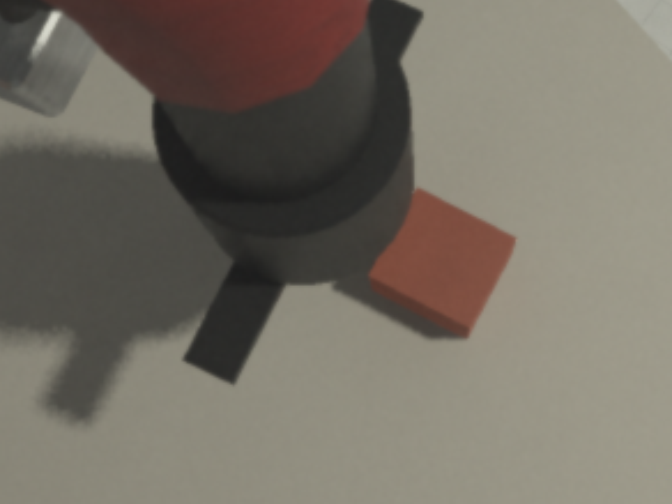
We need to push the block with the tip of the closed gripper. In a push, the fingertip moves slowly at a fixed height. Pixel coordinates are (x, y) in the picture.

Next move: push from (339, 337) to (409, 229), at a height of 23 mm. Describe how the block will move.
It slides, and turns clockwise by about 45° (seen from above).

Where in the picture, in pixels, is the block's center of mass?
(442, 264)

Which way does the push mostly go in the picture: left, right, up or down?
up
